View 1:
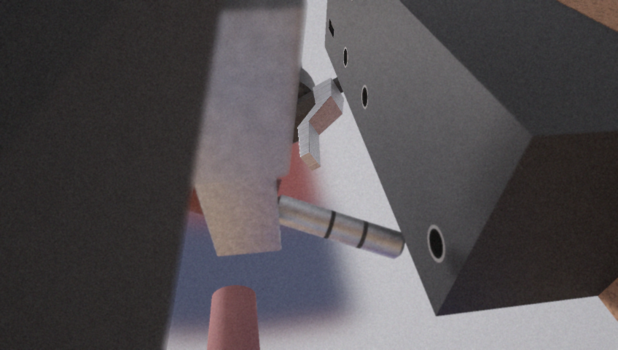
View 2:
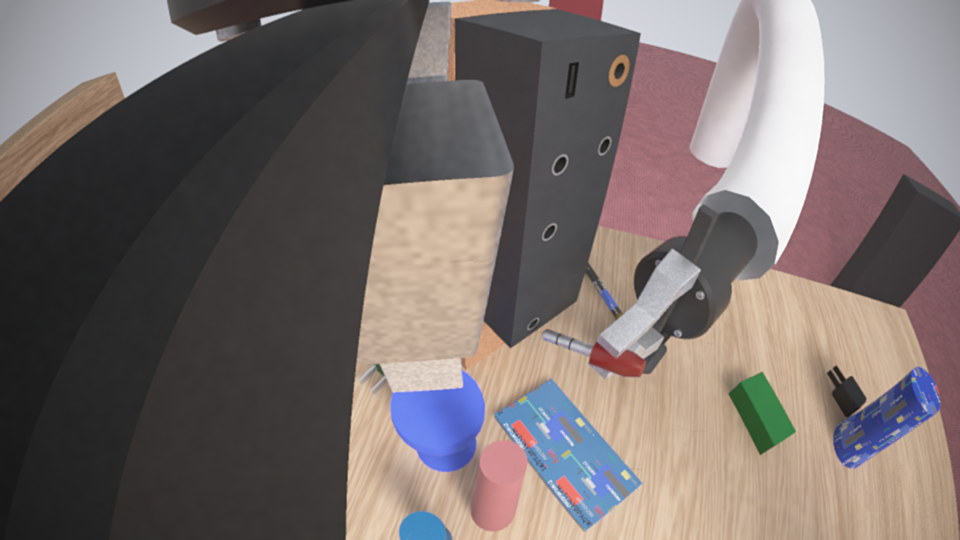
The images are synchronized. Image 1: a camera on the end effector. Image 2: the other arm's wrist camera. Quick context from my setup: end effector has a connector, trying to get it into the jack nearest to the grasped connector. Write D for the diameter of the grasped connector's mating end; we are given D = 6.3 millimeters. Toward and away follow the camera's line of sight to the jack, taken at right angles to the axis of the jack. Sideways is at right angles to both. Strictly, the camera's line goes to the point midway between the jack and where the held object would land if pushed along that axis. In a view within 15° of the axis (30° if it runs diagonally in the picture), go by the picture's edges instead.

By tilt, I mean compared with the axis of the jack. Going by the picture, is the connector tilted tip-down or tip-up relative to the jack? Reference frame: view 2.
tip-down

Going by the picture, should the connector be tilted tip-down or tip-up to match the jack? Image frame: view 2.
tip-up
